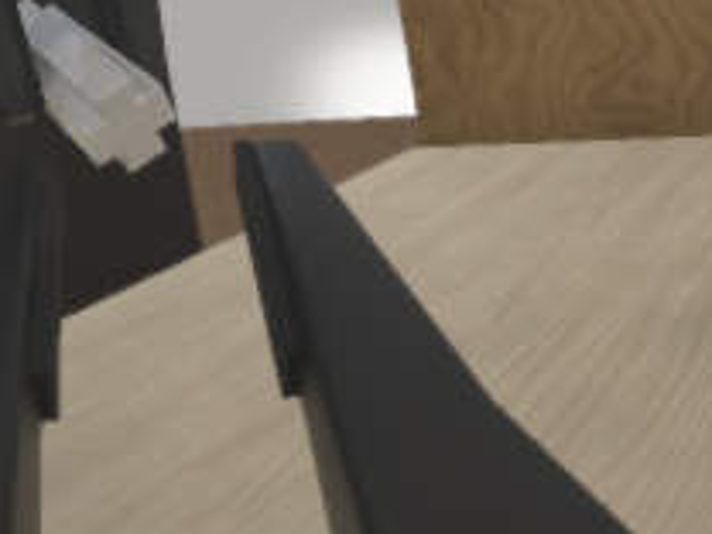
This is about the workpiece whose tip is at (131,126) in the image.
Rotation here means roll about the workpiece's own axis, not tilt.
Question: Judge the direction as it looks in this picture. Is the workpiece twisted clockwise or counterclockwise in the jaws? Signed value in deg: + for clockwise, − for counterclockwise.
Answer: -20
